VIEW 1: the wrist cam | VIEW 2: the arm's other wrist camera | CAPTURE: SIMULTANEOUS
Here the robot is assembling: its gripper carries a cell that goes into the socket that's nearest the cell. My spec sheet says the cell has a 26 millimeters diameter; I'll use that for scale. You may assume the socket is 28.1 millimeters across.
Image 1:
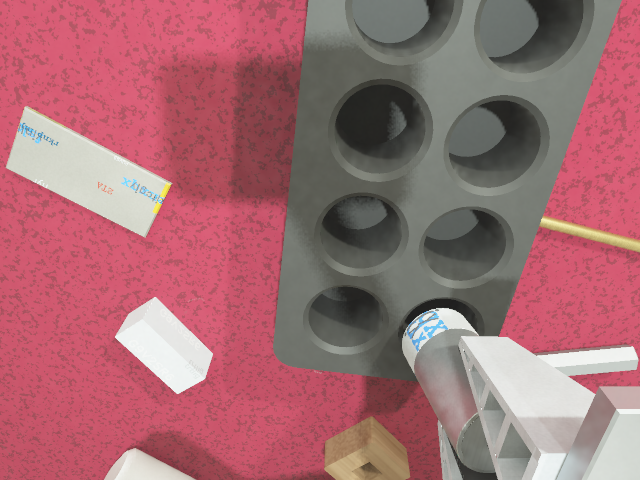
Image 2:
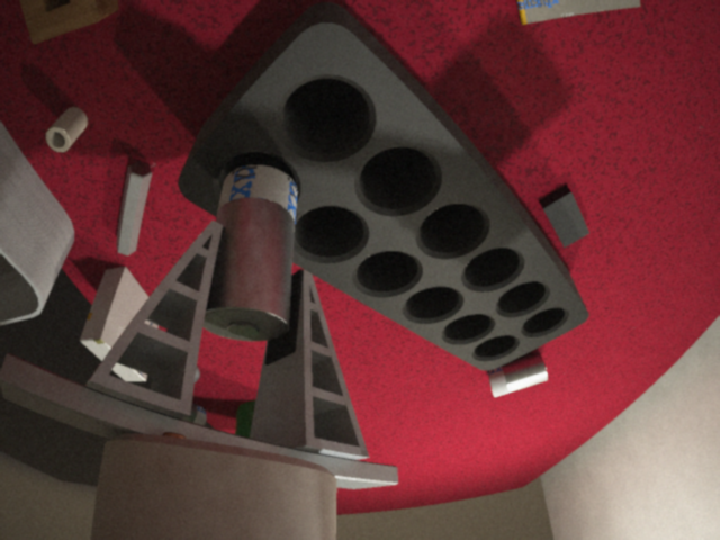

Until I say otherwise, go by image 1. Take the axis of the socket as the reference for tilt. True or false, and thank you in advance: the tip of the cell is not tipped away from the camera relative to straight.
False
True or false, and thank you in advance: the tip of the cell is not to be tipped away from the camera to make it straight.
True
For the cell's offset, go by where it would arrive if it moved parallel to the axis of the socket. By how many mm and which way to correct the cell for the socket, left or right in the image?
2.5 mm right
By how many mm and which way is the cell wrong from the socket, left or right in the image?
2.5 mm left
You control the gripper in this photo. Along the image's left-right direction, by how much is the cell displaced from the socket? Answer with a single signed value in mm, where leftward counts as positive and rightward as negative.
+2.5 mm
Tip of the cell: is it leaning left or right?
Left.
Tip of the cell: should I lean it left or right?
Right.
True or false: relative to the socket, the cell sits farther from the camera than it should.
False
